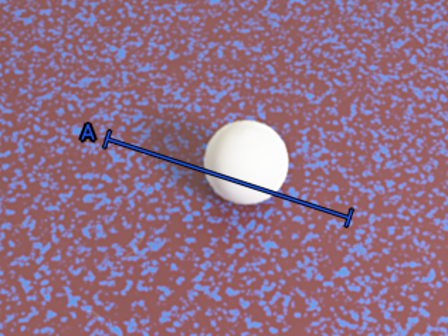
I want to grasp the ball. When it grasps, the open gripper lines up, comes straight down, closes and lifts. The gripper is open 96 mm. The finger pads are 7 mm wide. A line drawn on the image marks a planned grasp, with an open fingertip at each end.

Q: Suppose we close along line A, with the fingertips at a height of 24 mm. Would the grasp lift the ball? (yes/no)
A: no
